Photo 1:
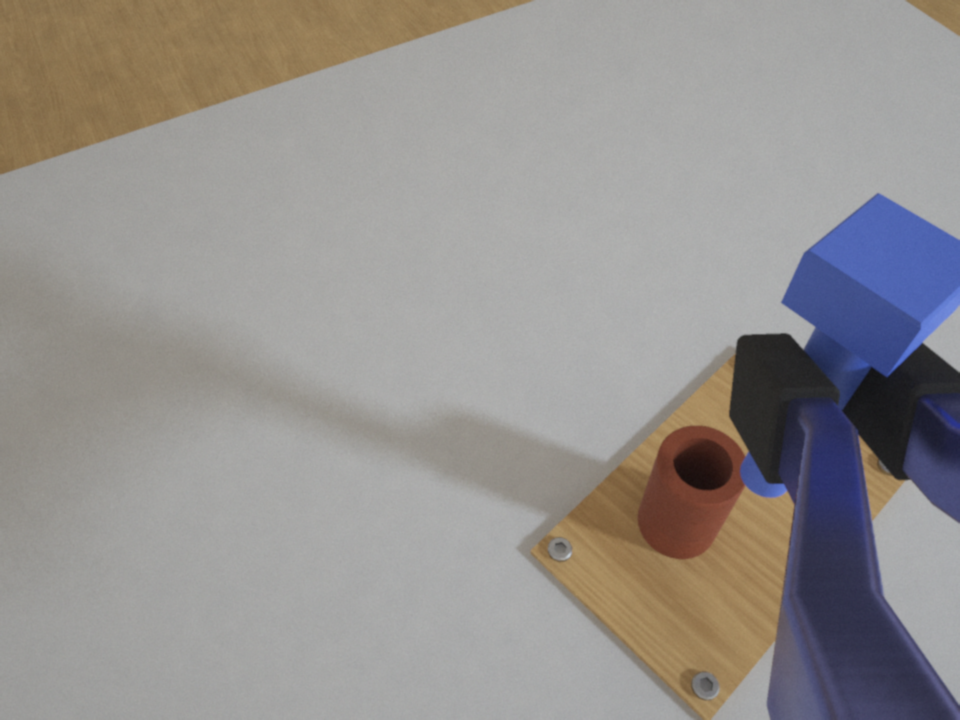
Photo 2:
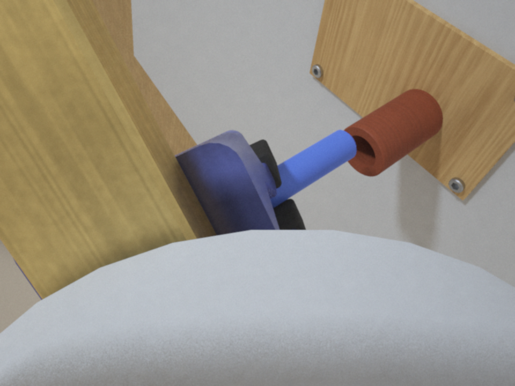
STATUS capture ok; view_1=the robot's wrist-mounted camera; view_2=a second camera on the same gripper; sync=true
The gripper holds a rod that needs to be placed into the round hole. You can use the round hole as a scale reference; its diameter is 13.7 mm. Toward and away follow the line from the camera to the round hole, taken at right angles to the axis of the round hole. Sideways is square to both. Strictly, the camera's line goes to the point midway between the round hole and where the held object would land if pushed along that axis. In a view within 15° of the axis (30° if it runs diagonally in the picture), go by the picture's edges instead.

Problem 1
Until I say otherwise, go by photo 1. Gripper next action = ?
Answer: Move the rod 0.0127 m left and 0.0028 m away from the camera. Then guide it straight in.
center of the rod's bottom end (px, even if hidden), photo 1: (764, 477)
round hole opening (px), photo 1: (702, 463)
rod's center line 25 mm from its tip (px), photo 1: (800, 416)
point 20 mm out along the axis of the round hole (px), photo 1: (722, 420)
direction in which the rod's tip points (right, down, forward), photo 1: [0.02, 0.58, 0.82]
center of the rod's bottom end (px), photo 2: (346, 142)
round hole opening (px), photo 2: (360, 152)
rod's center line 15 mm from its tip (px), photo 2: (313, 163)
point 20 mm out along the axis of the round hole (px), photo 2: (321, 177)
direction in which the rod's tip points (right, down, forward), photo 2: [0.79, -0.48, 0.38]
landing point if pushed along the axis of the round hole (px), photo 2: (370, 127)
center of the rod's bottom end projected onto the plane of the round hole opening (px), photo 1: (750, 500)
